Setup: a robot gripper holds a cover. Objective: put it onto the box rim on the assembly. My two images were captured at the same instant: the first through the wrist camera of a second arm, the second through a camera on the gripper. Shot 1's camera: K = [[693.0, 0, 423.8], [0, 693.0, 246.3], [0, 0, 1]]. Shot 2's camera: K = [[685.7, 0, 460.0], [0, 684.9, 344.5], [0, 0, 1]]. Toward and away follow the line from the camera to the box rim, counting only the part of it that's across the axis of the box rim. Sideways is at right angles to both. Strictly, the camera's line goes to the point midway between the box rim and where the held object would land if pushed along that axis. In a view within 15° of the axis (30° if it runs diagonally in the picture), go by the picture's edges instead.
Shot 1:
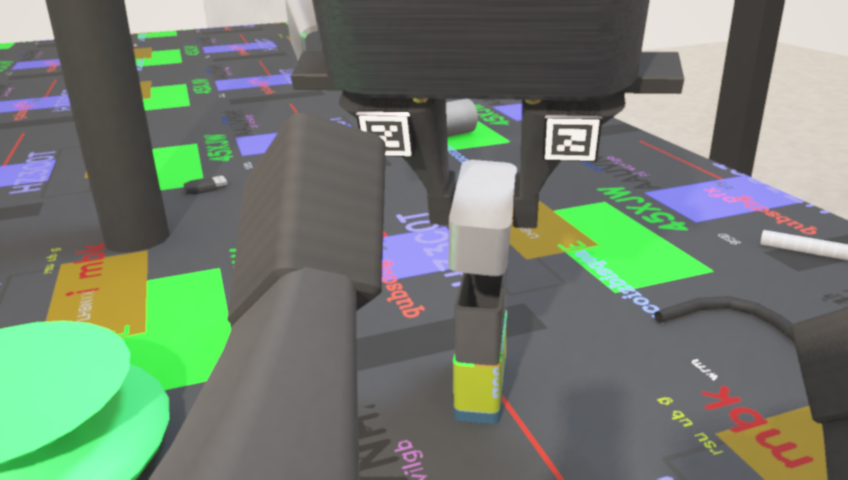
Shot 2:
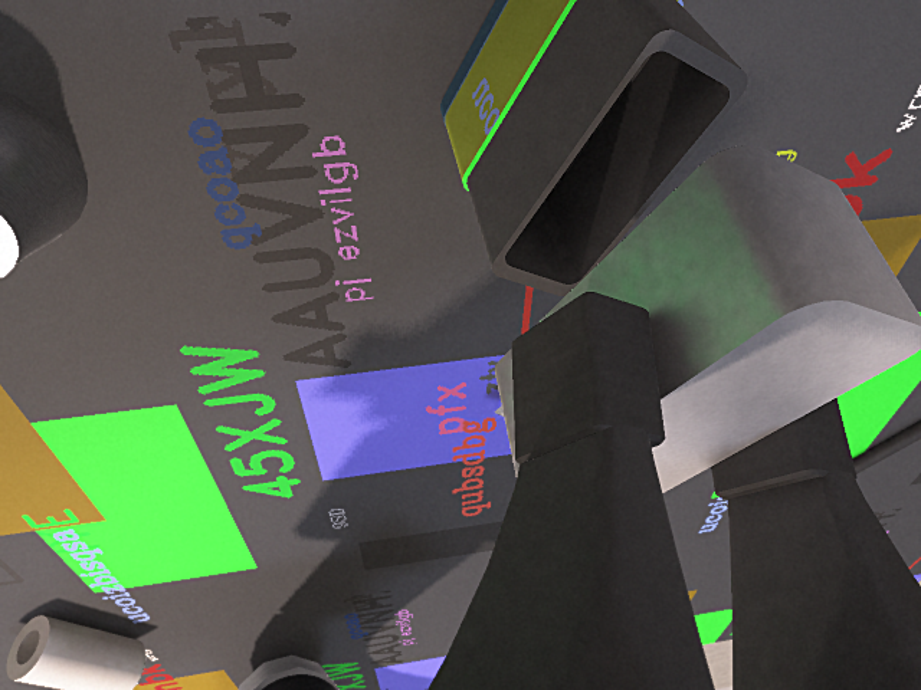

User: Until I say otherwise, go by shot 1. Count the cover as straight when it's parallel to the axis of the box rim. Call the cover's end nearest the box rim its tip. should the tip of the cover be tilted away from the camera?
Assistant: no
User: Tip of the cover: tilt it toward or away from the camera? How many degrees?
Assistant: Toward, 9°
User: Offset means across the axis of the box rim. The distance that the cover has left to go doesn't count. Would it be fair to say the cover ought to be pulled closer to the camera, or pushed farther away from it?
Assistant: pushed
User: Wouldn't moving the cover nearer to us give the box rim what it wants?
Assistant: No
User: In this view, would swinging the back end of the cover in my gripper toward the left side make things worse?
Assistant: No
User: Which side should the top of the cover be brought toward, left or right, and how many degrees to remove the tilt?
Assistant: Left, 3°
